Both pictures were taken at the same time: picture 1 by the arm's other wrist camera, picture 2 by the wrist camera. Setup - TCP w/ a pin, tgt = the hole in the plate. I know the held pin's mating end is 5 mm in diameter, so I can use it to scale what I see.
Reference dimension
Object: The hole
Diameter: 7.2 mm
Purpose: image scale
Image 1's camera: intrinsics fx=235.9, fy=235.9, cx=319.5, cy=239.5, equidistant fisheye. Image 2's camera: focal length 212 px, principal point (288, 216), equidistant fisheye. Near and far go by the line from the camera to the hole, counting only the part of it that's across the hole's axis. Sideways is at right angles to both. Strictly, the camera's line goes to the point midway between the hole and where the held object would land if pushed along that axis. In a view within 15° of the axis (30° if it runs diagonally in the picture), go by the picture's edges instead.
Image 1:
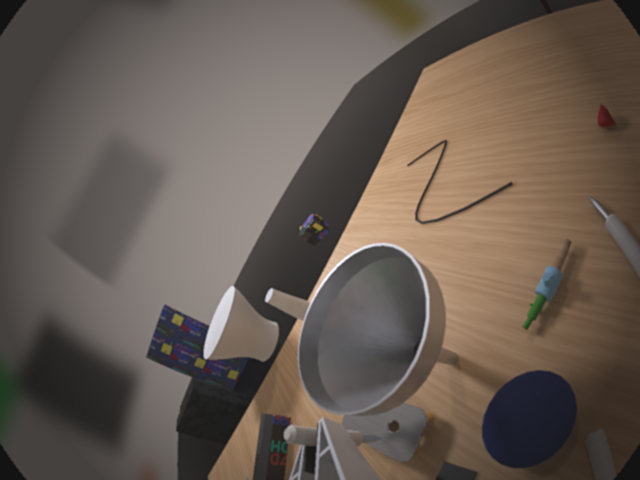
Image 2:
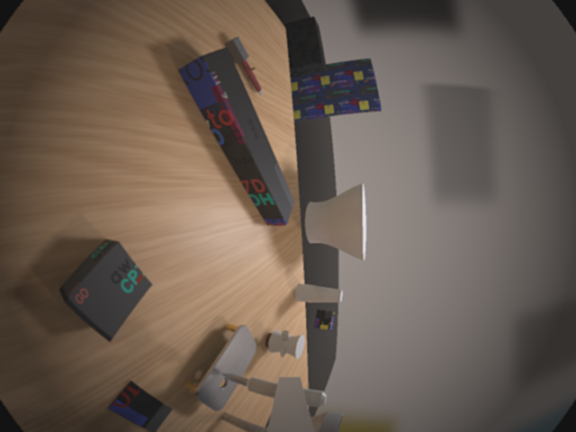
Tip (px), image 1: (382, 438)
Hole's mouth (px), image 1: (393, 426)
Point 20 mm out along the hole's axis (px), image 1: (370, 428)
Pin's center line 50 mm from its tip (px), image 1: (311, 436)
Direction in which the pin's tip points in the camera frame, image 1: [0.81, 0.48, 0.34]
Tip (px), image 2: (221, 373)
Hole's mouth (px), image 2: (224, 383)
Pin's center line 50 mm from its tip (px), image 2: (301, 396)
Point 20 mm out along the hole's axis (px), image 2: (250, 394)
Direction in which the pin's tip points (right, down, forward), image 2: [-0.94, 0.03, 0.33]
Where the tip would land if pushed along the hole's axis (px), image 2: (220, 373)
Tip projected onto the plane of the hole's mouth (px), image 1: (382, 438)

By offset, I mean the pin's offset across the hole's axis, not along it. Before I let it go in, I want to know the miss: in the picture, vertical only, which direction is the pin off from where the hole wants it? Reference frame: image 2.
Up

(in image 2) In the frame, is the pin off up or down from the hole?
up

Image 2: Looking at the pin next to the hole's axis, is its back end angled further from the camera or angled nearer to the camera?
Further

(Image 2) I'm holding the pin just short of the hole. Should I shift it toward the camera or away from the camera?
I should shift it away from the camera.

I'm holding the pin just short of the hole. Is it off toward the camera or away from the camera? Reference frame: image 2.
It's off toward the camera.

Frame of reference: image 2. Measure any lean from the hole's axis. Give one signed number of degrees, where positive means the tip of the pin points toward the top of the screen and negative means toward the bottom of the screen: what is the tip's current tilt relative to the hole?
-2.7

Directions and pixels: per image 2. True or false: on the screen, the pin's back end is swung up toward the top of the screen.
True
